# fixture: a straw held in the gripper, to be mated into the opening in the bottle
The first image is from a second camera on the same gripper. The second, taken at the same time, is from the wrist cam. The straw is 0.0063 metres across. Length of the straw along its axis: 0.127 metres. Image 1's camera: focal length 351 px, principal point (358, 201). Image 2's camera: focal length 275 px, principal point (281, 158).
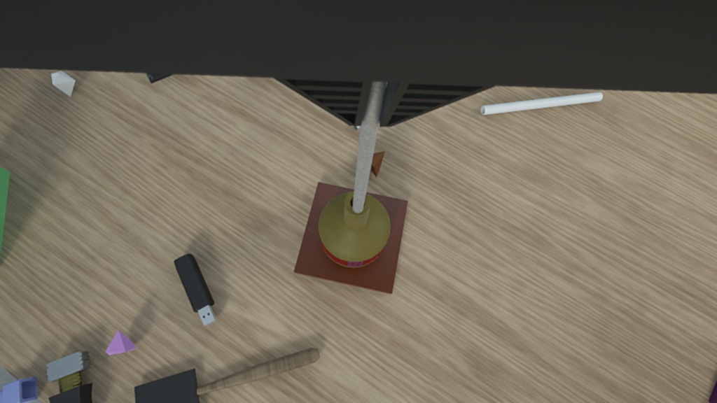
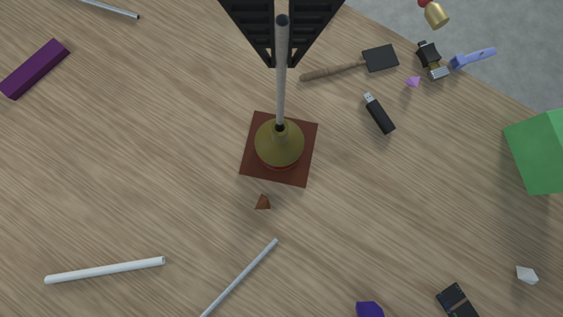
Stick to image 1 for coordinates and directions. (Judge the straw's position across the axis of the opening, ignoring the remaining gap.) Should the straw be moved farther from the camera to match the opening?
Yes

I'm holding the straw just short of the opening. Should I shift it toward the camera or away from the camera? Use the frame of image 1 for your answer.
I should shift it away from the camera.

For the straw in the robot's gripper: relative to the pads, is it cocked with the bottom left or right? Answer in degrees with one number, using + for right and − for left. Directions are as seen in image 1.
1

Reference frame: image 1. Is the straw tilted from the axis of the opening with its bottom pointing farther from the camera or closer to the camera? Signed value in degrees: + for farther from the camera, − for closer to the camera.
0
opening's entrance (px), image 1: (357, 202)
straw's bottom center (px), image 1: (357, 207)
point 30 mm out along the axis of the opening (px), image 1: (360, 182)
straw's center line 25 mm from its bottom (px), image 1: (360, 192)
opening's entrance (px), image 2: (279, 127)
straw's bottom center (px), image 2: (279, 121)
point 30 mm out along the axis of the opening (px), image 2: (280, 114)
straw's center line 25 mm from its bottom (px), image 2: (280, 110)
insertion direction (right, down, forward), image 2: [-0.01, 0.20, 0.98]
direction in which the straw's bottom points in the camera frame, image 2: [-0.01, 0.20, 0.98]
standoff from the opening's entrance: 2.7 mm
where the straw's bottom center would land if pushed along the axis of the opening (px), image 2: (279, 122)
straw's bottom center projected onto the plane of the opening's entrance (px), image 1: (357, 209)

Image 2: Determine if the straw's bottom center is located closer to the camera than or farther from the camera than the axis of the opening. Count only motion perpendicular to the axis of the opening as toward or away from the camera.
farther

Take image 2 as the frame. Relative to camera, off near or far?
Far
